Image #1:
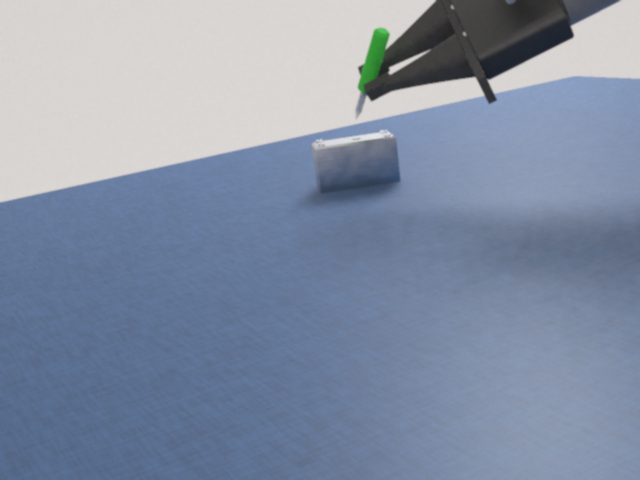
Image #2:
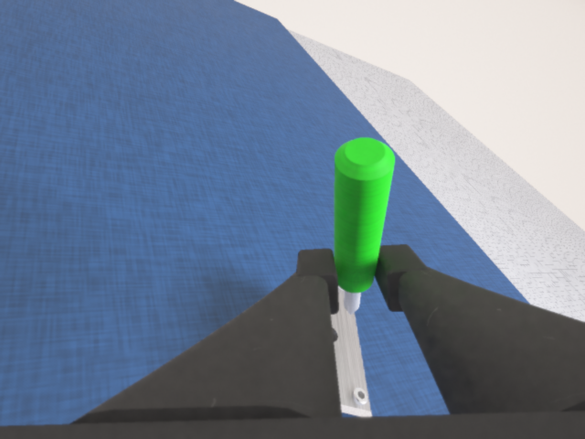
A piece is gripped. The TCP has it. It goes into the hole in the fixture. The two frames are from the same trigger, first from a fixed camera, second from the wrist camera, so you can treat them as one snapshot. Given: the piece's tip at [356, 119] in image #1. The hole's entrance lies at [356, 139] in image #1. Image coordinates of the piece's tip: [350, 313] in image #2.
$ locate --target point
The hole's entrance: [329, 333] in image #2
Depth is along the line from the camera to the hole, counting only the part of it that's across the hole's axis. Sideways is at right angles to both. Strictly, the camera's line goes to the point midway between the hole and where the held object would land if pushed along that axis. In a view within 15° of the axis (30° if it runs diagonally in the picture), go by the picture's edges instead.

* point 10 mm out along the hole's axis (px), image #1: [354, 125]
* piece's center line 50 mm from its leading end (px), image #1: [372, 63]
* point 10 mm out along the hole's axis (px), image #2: [343, 318]
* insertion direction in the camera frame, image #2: [-0.43, 0.71, 0.55]
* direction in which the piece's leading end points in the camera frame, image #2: [0.08, 0.60, 0.80]
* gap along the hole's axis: 14.9 mm
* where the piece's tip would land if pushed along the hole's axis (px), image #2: [330, 336]
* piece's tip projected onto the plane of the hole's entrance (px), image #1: [358, 138]
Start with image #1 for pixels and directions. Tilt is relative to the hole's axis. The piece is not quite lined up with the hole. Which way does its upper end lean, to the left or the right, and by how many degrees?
To the right, 19°
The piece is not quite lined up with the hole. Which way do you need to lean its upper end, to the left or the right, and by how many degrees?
To the left, 19°
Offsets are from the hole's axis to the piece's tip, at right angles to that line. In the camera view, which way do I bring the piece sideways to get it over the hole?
To the left
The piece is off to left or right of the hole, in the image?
Right
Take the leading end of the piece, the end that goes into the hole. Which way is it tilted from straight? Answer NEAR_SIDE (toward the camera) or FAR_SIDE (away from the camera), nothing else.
FAR_SIDE
